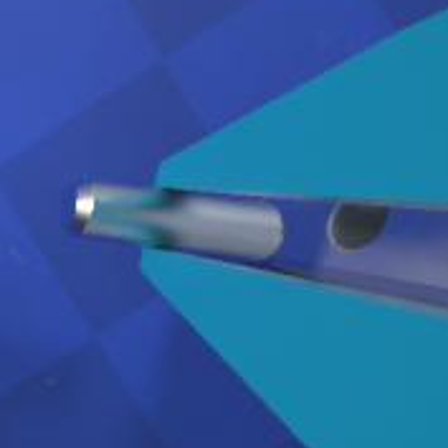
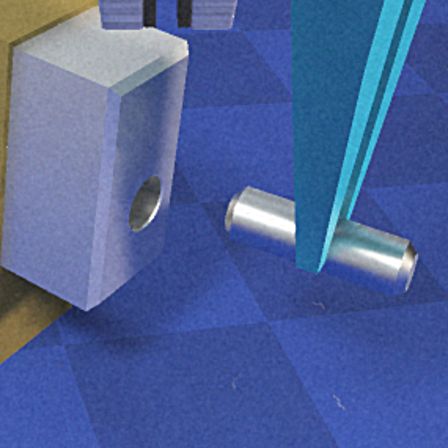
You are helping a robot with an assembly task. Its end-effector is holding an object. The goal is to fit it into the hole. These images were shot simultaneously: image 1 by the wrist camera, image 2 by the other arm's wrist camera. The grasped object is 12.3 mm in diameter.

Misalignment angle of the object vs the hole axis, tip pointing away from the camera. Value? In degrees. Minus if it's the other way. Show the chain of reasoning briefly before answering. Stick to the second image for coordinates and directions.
If it were straight, the object would be seen about 69° from end-on
It's seen about 76° from end-on
Its tail end leans 76 - 69 = 7° away from the camera, so its tip points toward the camera
=> -7
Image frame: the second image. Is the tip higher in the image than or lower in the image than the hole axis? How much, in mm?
6.4 mm higher
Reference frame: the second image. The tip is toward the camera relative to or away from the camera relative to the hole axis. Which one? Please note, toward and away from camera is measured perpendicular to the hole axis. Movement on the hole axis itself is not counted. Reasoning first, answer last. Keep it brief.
The second image: tip at x=232, y=210, hole at x=146, y=203
The first image: tip at x=268, y=233, hole at x=356, y=219
Let g be the gap along the axis, d the offset away from the second image's camera, and s the offset downward in the second image
s ≈ -6.4 mm
In the second image it looks 17.6 mm out along the axis: 0.91 g + 0.42 d + 0.01 s = 17.6
In the first image it looks 7.7 mm across the axis (down is positive): 0.89 d - 0.46 s = 7.7
Solving: g = 16.9 mm, d = 5.3 mm
=> Away
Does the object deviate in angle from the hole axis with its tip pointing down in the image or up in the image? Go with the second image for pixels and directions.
Down
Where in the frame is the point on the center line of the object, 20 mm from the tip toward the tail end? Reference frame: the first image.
x=168, y=219
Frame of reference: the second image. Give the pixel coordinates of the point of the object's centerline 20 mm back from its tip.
x=318, y=240
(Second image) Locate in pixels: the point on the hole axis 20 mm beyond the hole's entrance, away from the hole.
x=223, y=239
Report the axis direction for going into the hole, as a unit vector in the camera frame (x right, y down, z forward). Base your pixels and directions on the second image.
[-0.82, -0.32, 0.48]
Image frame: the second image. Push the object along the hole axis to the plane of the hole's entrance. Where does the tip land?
x=167, y=181
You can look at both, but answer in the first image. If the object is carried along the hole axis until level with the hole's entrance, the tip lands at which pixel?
x=349, y=259
